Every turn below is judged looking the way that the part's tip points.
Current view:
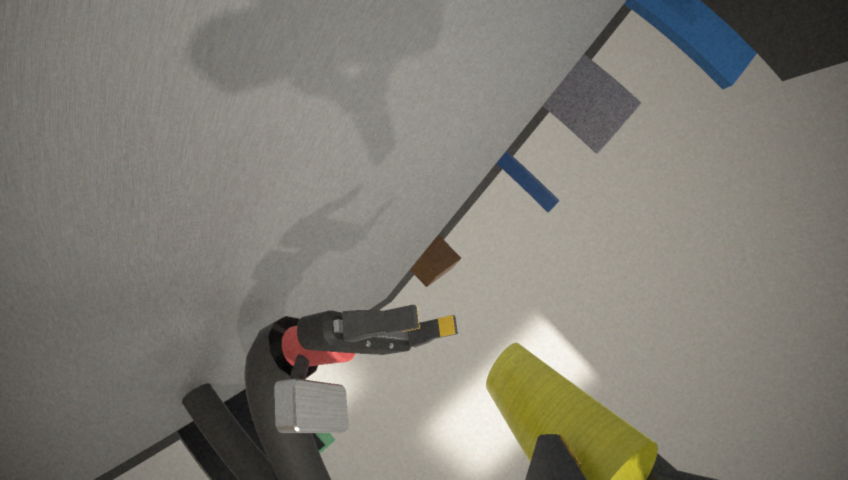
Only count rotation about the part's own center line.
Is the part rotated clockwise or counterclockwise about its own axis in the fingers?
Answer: Clockwise
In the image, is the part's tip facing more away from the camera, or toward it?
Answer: Away
